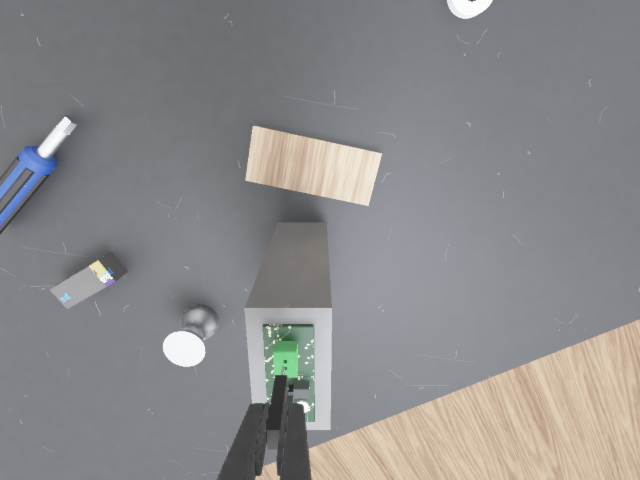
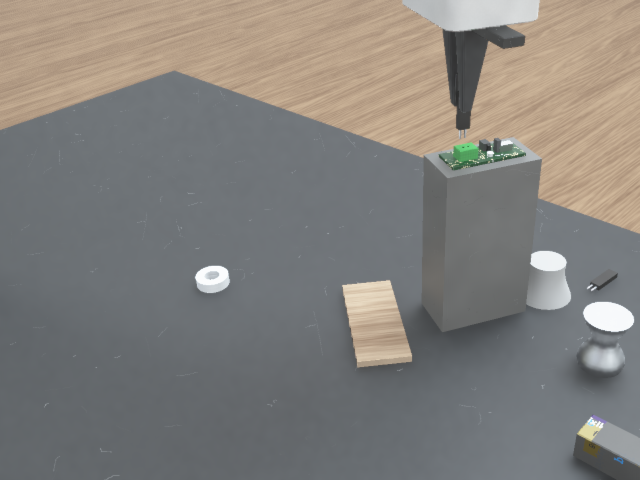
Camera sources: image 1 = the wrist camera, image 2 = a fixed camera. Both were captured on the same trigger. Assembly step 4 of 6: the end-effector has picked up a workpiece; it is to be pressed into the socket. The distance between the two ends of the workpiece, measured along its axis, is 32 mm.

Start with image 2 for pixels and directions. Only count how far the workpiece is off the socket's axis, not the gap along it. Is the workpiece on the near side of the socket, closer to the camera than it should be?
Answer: Yes
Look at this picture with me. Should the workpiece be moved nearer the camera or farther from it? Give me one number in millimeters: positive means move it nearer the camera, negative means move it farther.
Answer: -1 mm
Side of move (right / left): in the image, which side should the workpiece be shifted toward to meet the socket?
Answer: Right
